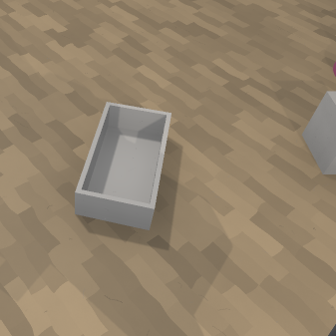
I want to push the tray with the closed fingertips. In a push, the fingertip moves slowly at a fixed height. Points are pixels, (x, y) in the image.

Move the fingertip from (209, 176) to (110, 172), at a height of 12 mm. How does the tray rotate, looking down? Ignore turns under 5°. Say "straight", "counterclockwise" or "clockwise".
clockwise
